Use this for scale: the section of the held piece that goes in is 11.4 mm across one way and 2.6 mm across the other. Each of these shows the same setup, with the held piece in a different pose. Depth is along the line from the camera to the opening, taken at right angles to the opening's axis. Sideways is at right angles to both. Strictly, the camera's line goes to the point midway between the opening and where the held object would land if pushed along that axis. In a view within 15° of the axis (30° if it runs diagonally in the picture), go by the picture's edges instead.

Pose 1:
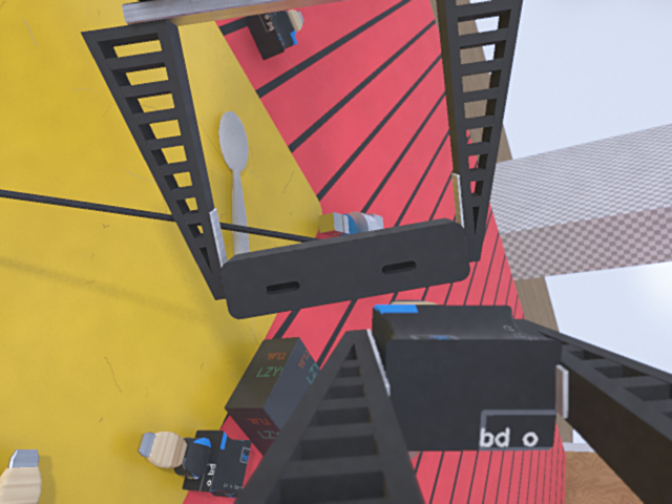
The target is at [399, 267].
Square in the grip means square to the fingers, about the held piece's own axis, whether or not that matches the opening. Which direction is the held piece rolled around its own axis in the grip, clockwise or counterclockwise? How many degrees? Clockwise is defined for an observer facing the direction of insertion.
4° clockwise
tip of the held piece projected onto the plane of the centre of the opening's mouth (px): [397, 282]

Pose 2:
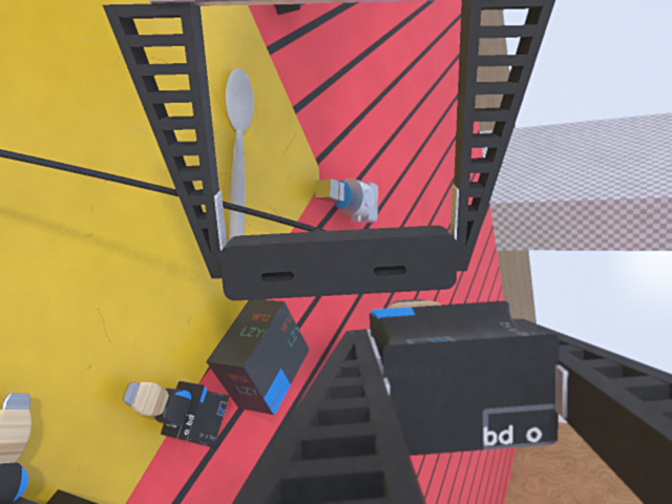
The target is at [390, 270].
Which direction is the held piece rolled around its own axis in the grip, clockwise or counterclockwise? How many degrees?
0°
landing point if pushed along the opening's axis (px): [395, 267]

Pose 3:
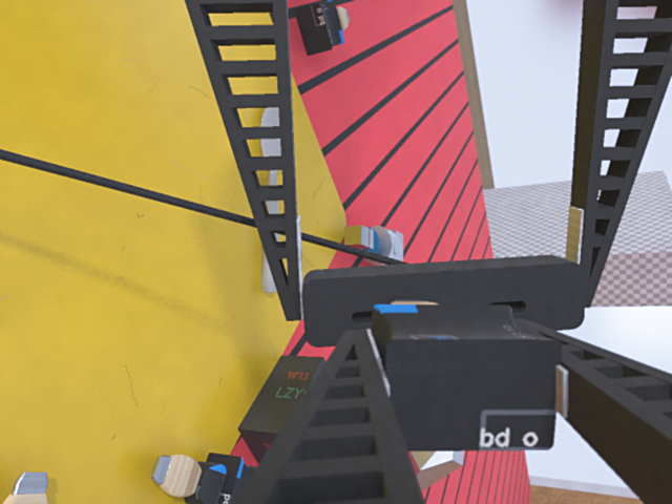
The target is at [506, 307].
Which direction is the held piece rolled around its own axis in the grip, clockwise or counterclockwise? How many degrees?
4° clockwise
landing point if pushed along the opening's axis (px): [407, 302]

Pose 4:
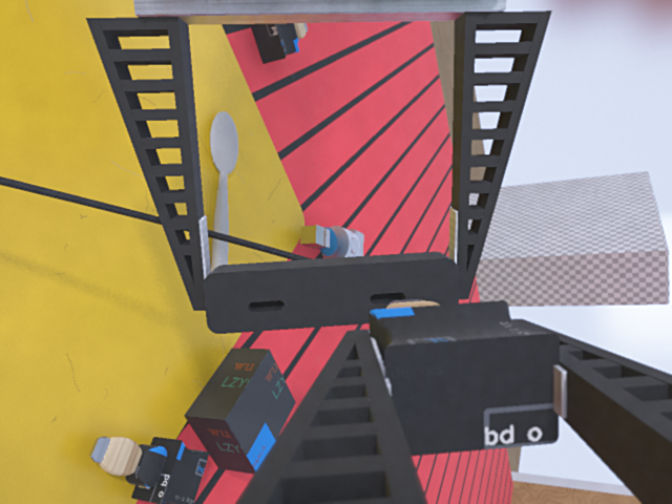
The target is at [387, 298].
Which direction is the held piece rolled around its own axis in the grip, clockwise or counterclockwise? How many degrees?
0°
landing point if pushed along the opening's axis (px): [394, 287]

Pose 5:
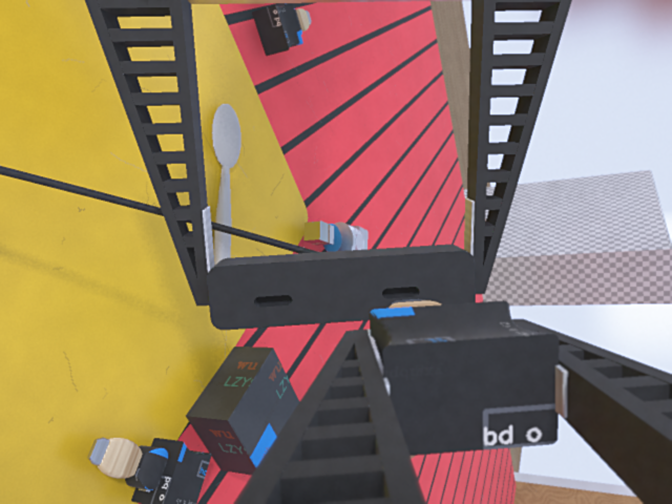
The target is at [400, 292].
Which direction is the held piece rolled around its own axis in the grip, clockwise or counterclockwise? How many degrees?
0°
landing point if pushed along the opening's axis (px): [400, 292]

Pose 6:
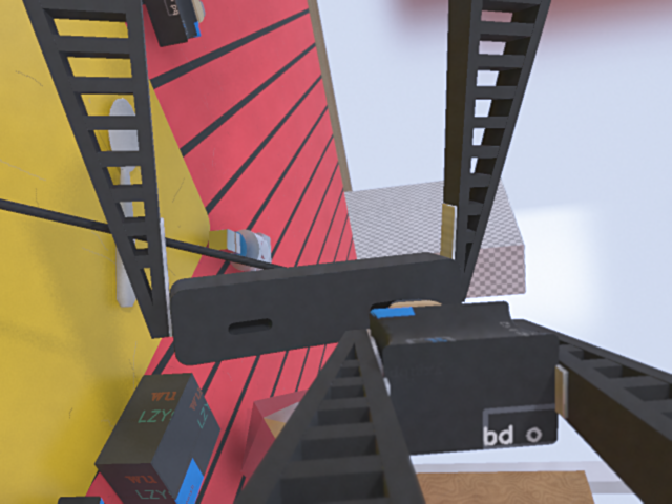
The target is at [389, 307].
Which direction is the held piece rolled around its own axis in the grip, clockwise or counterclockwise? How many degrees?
0°
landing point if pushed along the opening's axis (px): [406, 301]

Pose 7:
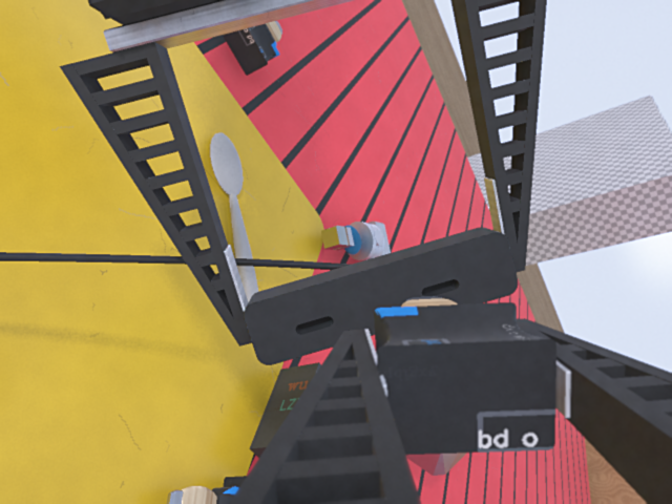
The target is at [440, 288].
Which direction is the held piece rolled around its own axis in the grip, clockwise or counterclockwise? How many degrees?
0°
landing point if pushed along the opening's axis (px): [418, 293]

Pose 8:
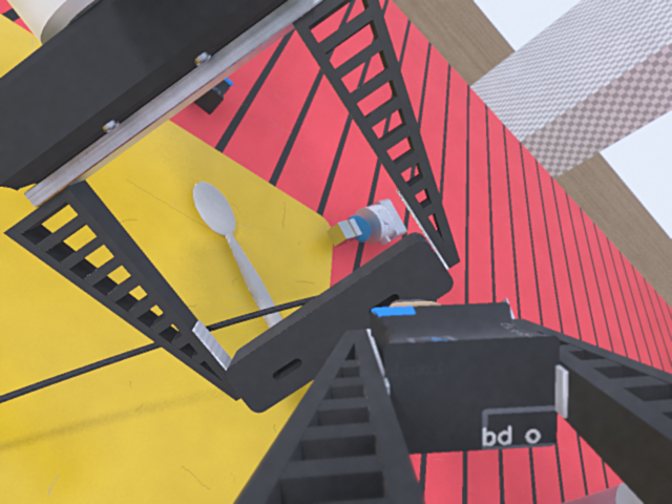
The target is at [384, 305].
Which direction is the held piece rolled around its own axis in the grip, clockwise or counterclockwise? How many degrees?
1° clockwise
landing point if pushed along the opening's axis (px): [401, 282]
